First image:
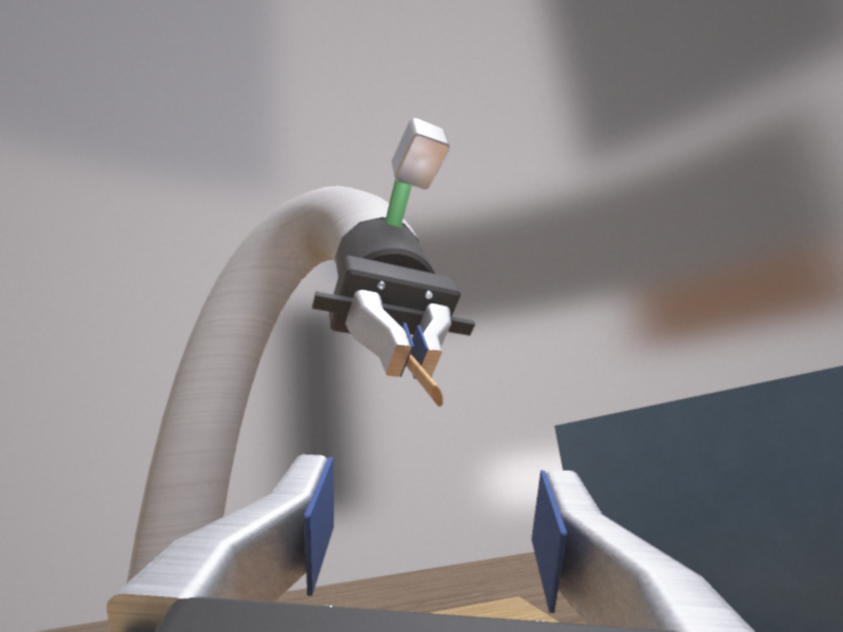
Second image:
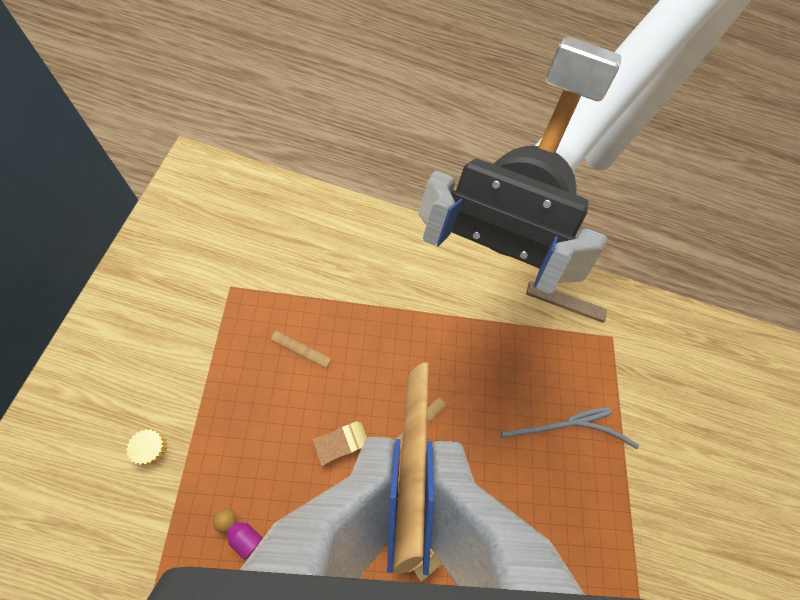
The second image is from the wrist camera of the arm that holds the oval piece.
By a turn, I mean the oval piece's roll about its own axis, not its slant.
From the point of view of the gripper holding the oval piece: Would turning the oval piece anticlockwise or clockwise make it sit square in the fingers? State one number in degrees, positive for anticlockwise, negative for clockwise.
+30.0

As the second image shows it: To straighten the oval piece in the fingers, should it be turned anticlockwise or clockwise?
Anticlockwise

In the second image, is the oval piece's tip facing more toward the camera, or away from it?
Away

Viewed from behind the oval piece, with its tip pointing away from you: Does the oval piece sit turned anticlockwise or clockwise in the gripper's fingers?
Clockwise
